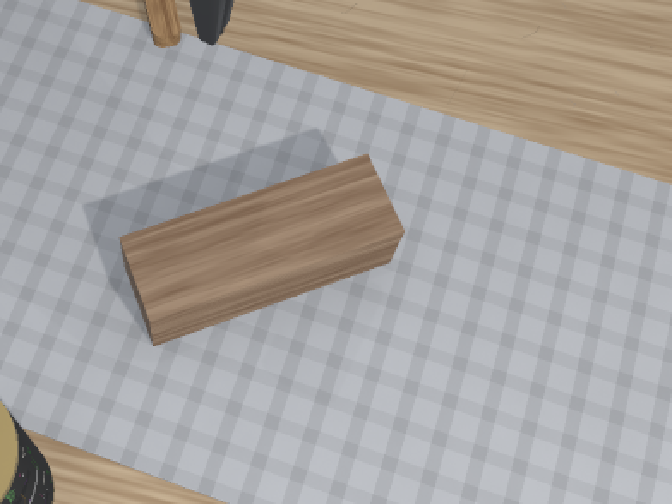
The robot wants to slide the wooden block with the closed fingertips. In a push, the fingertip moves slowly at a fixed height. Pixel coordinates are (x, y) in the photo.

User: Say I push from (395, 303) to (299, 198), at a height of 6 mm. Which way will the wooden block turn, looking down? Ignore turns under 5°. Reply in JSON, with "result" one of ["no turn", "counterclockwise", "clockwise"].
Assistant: {"result": "counterclockwise"}
